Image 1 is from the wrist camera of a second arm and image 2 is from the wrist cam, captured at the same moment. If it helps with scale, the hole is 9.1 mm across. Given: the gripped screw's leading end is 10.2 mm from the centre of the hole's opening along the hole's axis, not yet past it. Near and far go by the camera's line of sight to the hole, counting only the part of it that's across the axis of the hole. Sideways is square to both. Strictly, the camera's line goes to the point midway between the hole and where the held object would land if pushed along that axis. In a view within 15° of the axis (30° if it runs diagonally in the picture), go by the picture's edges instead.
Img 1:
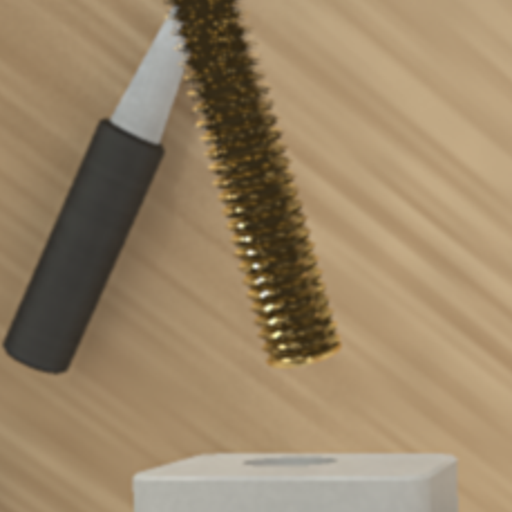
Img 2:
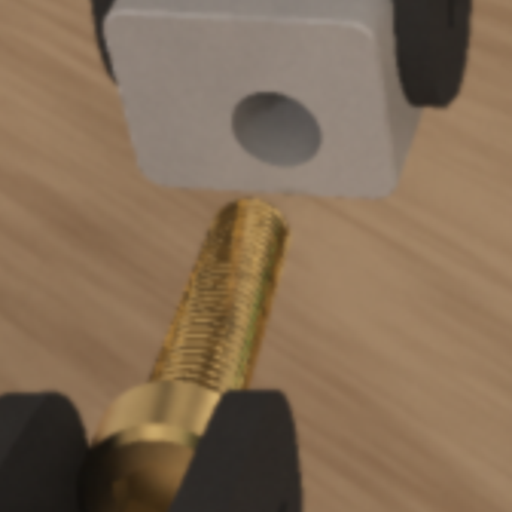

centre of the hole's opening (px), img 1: [290, 461]
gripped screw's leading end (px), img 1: [305, 356]
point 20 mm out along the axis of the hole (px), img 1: [283, 254]
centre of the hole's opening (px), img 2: [276, 130]
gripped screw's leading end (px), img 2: [250, 234]
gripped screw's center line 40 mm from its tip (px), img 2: [178, 445]
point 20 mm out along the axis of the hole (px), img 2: [218, 261]
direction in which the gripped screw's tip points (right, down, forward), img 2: [-0.03, -0.46, 0.89]
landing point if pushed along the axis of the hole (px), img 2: [278, 169]
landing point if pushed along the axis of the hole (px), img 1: [308, 456]
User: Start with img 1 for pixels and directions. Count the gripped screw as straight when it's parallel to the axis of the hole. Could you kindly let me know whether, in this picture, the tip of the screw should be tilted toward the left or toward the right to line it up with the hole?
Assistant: The tip should be tilted toward the left.
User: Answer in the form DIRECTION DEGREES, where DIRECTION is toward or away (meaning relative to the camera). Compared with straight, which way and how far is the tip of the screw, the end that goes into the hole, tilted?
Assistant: away 13
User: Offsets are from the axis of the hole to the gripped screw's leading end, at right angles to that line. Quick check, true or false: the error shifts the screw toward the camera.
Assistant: False
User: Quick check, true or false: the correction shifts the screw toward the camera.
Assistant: True
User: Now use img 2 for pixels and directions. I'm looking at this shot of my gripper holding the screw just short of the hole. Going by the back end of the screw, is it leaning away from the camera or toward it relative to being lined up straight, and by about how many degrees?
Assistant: Toward the camera, 18°
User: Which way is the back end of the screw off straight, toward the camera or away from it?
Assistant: Toward the camera, by 18°.
